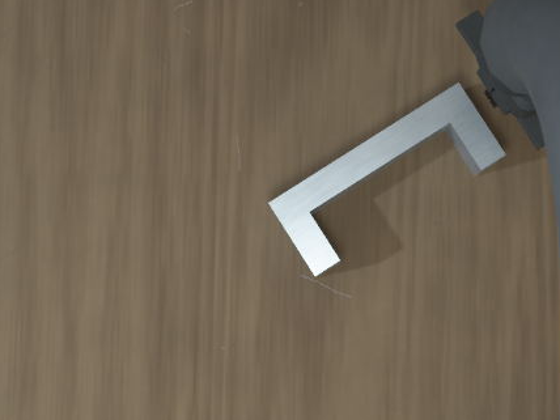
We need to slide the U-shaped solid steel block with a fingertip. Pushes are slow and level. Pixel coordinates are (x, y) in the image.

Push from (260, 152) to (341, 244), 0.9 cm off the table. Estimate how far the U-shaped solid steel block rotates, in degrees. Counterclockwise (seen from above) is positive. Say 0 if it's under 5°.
29
